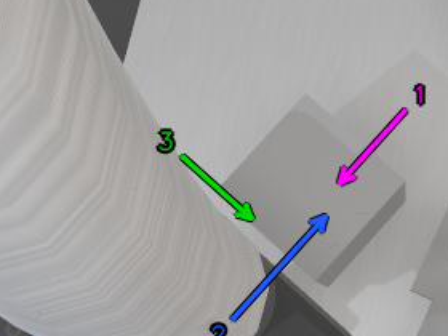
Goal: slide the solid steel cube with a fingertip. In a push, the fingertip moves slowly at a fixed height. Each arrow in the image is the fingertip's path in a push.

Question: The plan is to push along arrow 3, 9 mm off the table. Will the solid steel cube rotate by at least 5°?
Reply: Yes.
